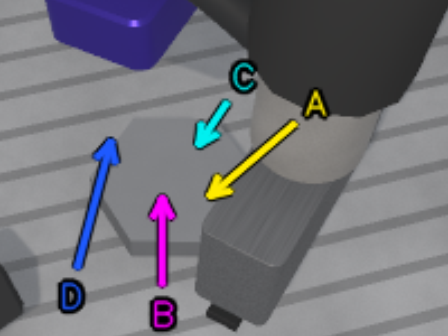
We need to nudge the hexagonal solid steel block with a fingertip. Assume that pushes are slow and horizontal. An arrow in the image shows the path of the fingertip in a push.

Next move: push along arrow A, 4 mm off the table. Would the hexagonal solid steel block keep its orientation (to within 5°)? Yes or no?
No
